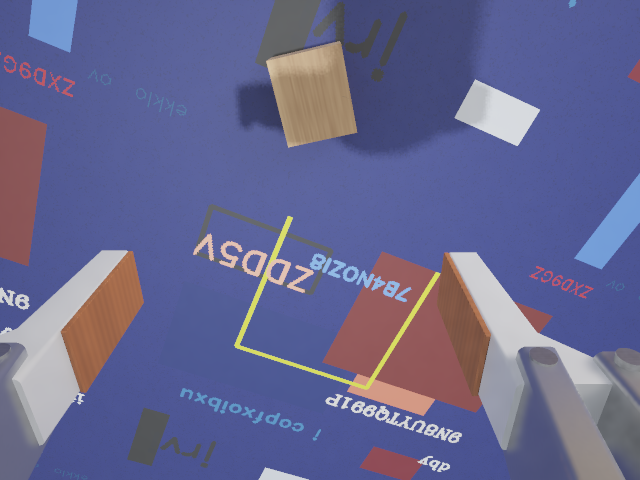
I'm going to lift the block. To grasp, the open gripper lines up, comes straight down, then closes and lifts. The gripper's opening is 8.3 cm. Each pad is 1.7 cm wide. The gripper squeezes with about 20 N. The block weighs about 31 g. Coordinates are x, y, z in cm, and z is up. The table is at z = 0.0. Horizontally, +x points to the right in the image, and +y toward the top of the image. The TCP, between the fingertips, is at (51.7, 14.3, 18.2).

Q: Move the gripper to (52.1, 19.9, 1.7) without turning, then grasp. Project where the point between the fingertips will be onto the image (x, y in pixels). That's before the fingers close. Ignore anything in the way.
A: (314, 34)

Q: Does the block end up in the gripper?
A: No
